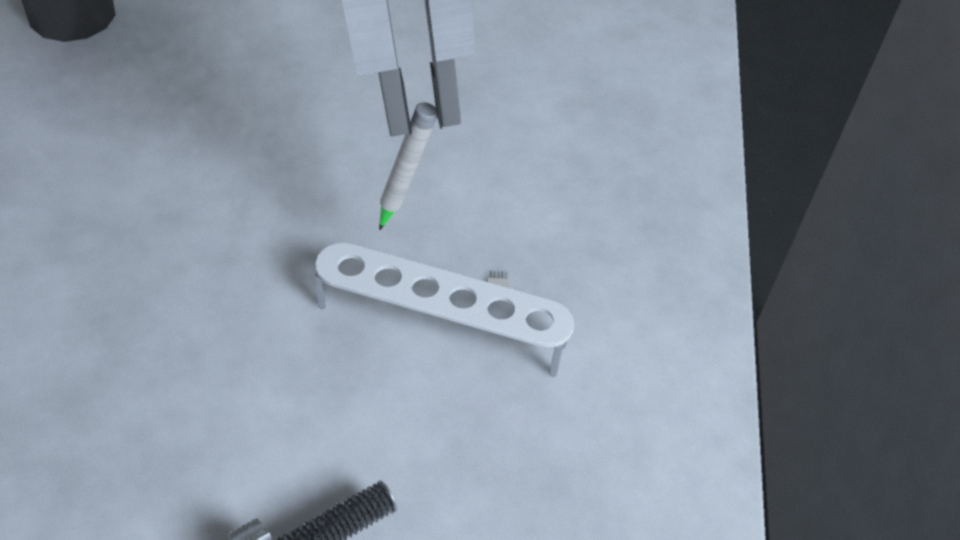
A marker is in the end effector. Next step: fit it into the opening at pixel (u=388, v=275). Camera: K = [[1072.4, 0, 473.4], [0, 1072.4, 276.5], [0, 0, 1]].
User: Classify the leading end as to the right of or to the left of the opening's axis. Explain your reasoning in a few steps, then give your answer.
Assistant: Leading end at (379,229), opening at (388,275)
Gap along the axis ≈ 10.1 mm
Pushed straight in, it lands at (380,239)
Its miss has a component of 7.3 px left
Scale that way ≈ 1.6 px/mm
Offset = 7.3 / 1.6 = 4.6 mm
Final answer: Left
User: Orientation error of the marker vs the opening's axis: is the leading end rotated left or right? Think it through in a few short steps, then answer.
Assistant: Leading end at (379,229)
50 mm back along its center line: (401,174)
If it were straight, that would be at (378,174)
The difference has a component of 23.1 px right
At about 1.69 px/mm, that's 23.1 / 1.69 = 13.7 mm
Its back end leans asin(13.7 / 50) = 16° that way, so its leading end points left
Final answer: Left
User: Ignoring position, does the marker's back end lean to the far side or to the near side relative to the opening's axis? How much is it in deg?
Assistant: Far side, 2 degrees
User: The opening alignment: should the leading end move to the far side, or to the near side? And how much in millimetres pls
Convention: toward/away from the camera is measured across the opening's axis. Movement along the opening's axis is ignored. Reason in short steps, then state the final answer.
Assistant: Leading end at (379,229), opening at (388,275)
Gap along the axis ≈ 10.1 mm
Pushed straight in, it lands at (380,239)
Its miss has a component of 36.1 px to the far side
Scale that way ≈ 1.24 px/mm
Offset = 36.1 / 1.24 = 29.1 mm
Final answer: Near side, 29.1 mm
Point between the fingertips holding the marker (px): (424,123)
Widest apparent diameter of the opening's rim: 28 px
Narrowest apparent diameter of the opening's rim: 22 px
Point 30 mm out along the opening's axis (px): (387,244)
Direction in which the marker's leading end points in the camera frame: [-0.32, 0.63, 0.71]
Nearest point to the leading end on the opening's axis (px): (387,265)
